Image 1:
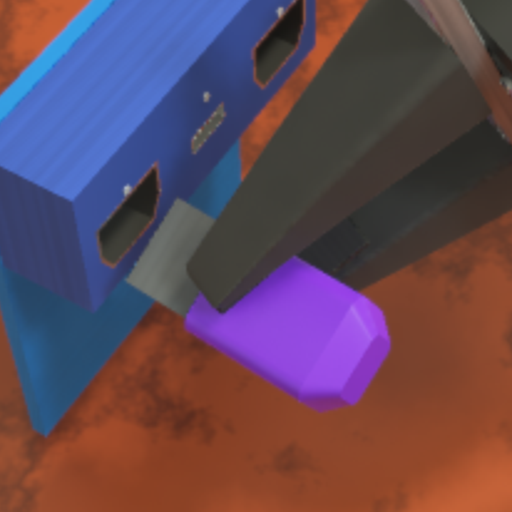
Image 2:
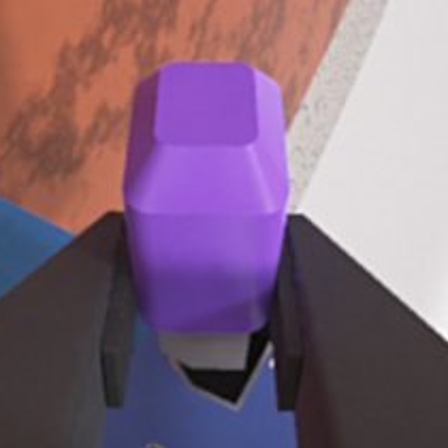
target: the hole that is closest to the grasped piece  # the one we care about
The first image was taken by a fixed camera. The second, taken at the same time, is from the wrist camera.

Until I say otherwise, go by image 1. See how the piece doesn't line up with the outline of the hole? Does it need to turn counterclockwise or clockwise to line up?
clockwise
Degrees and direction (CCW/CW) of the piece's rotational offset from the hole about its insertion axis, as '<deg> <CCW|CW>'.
27 CCW
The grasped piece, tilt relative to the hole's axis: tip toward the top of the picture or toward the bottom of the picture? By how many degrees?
Up, 4°
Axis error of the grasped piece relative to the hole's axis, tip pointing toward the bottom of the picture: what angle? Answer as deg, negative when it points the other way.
-4
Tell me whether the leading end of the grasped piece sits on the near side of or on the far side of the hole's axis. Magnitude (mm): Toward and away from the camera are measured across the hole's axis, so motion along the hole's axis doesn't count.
Far side, 3.7 mm
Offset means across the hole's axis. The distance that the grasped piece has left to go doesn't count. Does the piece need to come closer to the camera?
Yes.
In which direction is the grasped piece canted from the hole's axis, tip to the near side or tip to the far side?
Far side
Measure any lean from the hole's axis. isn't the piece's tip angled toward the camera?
no
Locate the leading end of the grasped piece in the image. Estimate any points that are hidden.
(164, 247)
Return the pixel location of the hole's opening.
(130, 220)
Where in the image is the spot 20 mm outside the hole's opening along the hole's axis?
(208, 259)
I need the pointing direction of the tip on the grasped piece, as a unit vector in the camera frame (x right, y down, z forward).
[-0.77, -0.47, 0.42]
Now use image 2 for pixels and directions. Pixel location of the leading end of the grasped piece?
(203, 317)
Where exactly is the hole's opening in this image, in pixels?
(226, 342)
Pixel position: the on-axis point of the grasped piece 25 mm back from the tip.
(204, 239)
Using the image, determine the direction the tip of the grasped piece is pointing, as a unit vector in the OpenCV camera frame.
[0.04, 0.75, 0.66]
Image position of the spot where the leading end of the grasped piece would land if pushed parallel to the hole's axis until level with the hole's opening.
(206, 334)
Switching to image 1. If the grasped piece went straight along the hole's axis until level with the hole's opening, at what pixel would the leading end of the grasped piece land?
(132, 232)
